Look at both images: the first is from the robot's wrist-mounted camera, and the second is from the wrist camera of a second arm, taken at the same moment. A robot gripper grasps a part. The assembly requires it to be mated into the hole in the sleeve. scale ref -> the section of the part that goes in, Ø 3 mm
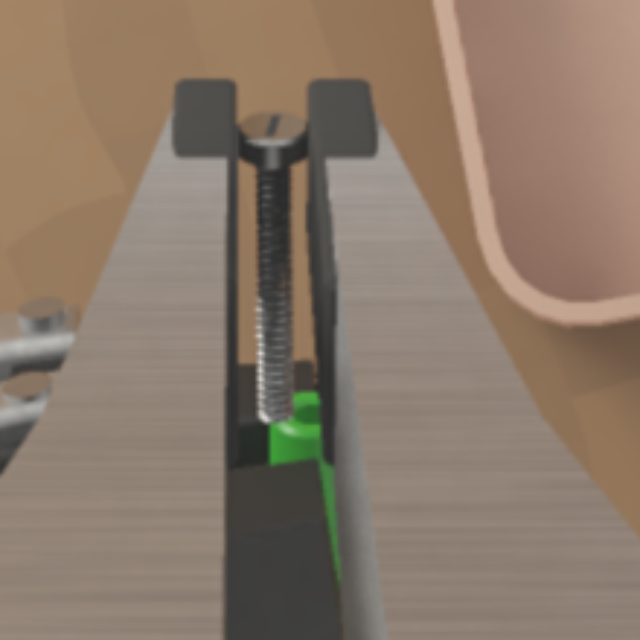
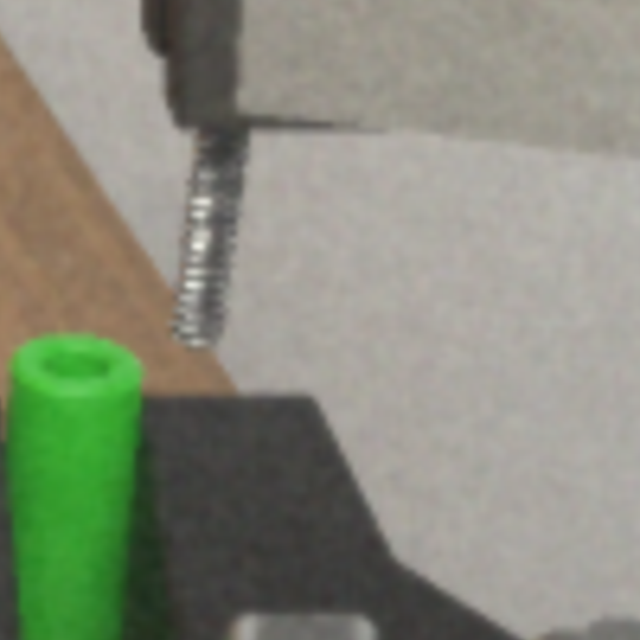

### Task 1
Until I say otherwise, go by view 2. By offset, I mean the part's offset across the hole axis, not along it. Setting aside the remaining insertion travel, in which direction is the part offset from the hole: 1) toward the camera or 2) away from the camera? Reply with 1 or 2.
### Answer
1

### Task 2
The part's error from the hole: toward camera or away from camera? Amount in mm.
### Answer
Toward camera, 2.4 mm.

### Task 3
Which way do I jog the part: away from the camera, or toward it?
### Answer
away

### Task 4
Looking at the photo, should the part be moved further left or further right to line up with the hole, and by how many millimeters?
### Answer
Further left, 6.2 mm

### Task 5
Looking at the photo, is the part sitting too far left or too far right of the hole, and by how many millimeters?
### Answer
Too far right, 6.2 mm
